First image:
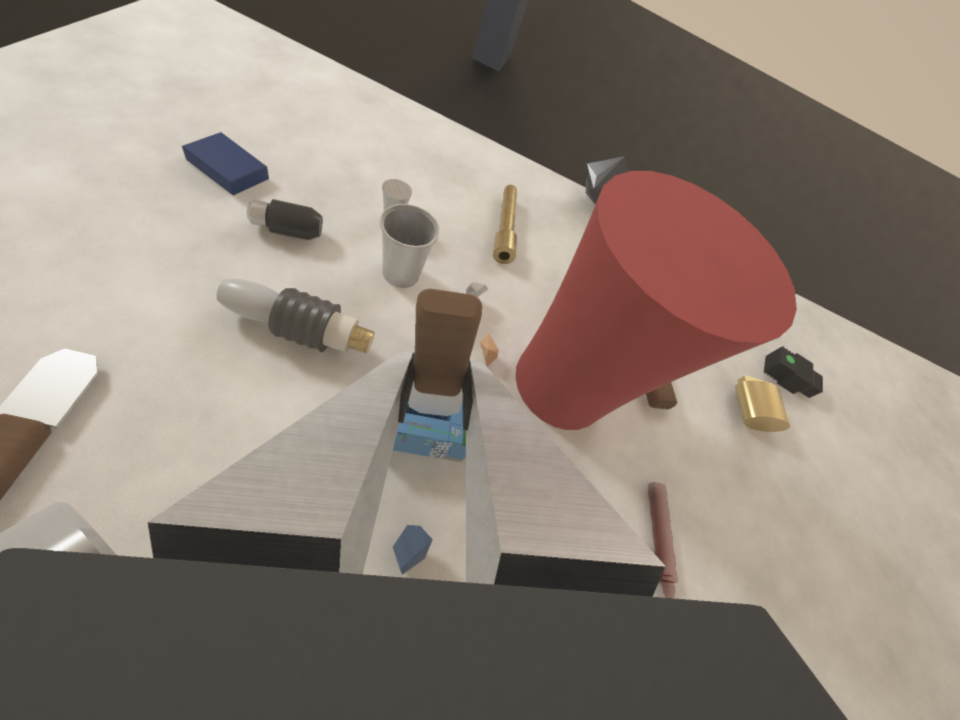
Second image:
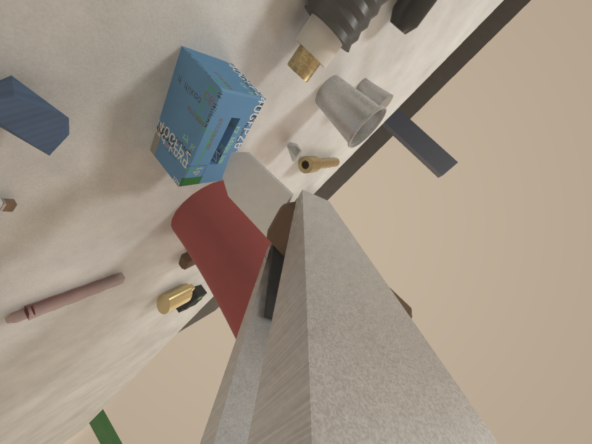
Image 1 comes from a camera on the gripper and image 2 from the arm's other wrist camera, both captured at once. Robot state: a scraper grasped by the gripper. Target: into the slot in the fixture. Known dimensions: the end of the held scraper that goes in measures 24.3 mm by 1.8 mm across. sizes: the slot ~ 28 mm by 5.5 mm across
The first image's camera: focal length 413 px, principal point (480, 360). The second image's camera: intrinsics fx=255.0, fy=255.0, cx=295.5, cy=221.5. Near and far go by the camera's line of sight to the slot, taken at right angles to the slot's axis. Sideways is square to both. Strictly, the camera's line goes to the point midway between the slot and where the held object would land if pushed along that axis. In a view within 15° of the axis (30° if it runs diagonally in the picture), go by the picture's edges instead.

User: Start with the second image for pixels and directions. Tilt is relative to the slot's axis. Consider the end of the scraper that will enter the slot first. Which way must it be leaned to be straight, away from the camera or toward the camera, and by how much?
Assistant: Toward the camera, 8°
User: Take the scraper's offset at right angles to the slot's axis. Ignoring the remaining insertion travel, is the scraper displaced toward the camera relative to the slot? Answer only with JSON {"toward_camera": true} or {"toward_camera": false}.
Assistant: {"toward_camera": true}
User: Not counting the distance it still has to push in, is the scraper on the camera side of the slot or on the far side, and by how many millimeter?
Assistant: On the camera side, 2.6 mm.
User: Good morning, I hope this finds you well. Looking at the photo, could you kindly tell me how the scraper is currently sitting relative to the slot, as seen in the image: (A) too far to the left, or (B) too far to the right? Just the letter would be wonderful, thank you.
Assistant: A
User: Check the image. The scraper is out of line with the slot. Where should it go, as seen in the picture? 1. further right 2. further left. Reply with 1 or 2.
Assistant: 1
